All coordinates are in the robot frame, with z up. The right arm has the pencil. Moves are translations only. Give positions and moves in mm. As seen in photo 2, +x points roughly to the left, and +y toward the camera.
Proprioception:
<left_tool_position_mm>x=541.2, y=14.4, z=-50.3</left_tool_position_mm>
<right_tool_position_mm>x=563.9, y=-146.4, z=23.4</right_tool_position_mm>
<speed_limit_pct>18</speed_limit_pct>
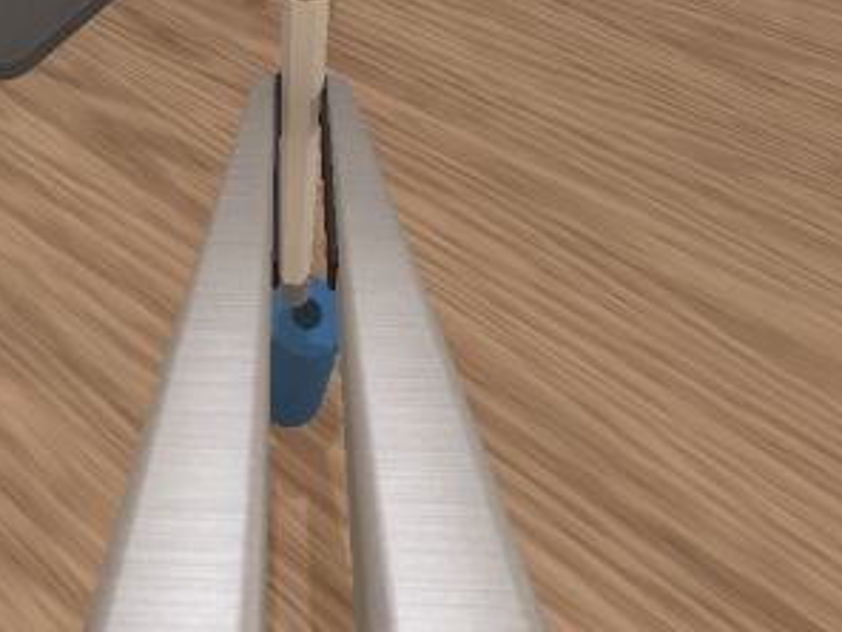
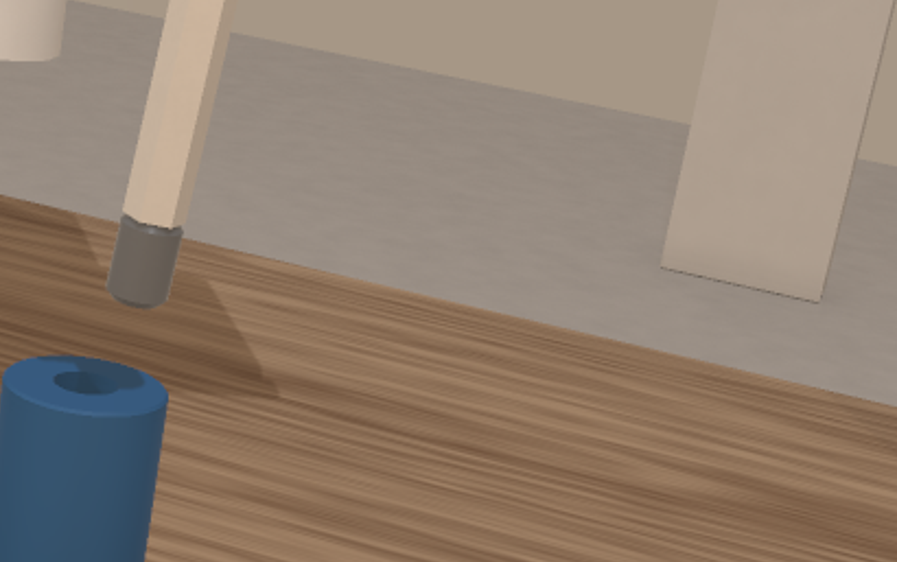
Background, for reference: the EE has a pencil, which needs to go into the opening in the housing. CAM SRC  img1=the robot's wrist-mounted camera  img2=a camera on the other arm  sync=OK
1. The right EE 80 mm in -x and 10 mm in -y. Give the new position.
x=483.9, y=-156.4, z=23.4
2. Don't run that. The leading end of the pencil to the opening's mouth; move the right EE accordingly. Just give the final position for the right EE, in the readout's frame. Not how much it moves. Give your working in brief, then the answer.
Now at x=563.9, y=-146.4, z=23.4
Move by x=4.6, y=1.6, z=-11.0
x: 563.9 + 4.6 = 568.5
y: -146.4 + 1.6 = -144.8
z: 23.4 - 11.0 = 12.4
Answer: x=568.5, y=-144.8, z=12.4
